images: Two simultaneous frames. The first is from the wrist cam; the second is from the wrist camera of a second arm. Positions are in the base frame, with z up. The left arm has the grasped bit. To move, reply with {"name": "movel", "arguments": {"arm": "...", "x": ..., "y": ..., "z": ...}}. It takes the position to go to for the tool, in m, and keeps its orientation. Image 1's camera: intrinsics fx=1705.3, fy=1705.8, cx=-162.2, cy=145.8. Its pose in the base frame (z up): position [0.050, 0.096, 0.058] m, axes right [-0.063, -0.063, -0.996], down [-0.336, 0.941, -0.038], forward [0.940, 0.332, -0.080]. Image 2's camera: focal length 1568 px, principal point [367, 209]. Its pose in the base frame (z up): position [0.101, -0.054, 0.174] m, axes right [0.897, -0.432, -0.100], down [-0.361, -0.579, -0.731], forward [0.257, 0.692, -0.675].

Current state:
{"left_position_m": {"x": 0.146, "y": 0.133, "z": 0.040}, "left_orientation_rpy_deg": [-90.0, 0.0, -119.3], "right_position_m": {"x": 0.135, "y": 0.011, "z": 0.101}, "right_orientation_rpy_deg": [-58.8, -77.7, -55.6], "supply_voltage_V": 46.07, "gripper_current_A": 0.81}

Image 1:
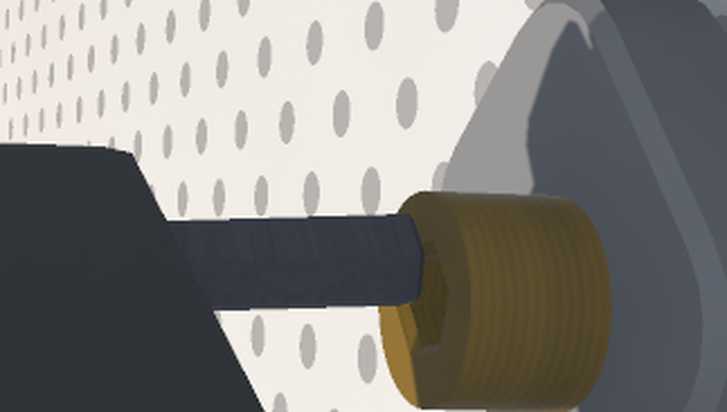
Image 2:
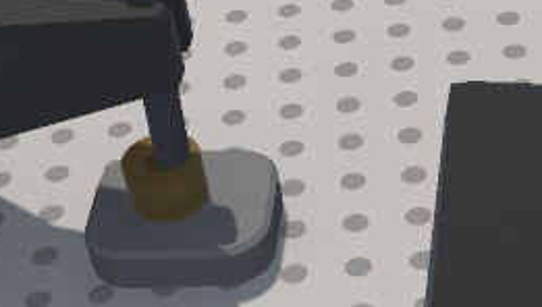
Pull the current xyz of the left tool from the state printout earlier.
{"x": 0.146, "y": 0.133, "z": 0.040}
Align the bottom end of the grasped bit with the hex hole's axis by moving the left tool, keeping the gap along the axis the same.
{"name": "movel", "arguments": {"arm": "left", "x": 0.144, "y": 0.135, "z": 0.040}}
